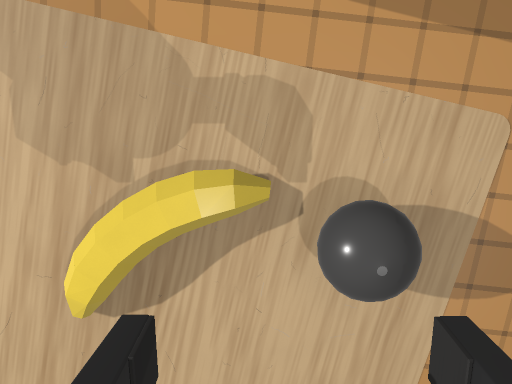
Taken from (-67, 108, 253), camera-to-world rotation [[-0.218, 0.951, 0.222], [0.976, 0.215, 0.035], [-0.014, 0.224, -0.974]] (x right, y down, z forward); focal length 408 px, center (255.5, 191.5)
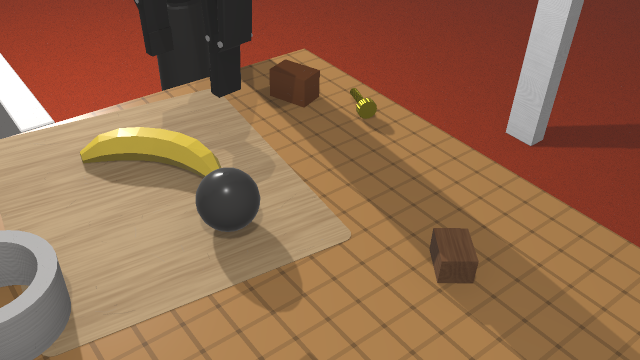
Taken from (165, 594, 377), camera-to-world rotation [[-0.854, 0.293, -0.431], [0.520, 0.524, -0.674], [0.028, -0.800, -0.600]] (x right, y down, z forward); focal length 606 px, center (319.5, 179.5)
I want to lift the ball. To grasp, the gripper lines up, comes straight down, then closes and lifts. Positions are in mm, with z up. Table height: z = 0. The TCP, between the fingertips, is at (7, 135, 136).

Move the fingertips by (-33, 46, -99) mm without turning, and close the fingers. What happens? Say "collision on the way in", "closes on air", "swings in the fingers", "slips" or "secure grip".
slips

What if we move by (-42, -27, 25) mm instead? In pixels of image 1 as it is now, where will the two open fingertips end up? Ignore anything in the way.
(49, 231) and (418, 232)

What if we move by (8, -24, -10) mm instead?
(93, 334) and (346, 335)
